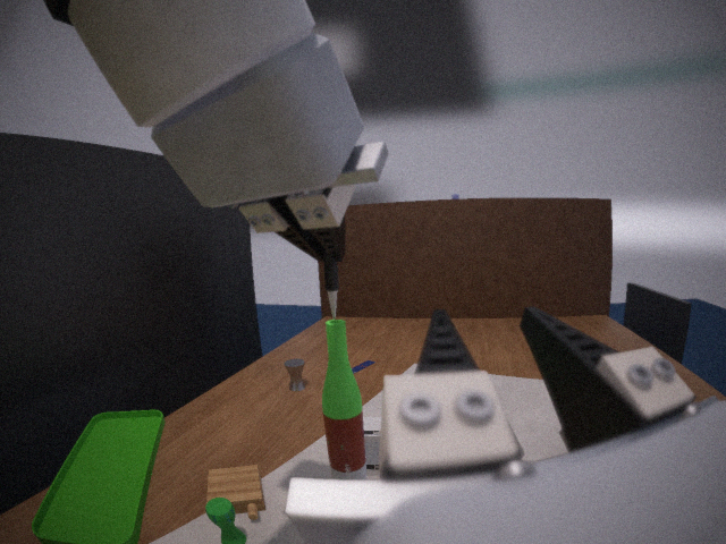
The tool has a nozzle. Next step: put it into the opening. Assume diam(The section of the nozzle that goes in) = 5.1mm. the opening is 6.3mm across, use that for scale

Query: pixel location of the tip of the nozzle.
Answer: x=334, y=319
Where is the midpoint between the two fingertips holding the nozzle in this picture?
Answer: x=332, y=257
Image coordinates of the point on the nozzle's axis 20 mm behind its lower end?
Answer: x=331, y=281
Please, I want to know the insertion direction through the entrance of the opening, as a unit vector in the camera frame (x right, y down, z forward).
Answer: [0.05, 0.99, 0.11]
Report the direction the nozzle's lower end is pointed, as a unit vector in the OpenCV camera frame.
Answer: [0.05, 0.99, 0.11]
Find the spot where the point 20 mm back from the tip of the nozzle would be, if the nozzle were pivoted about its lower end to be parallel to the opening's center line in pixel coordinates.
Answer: x=331, y=281
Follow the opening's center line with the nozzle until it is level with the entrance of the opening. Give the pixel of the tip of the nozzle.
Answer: x=334, y=319
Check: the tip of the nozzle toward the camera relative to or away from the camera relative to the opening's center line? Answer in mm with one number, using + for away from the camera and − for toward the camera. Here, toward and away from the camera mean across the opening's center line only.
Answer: 4.2
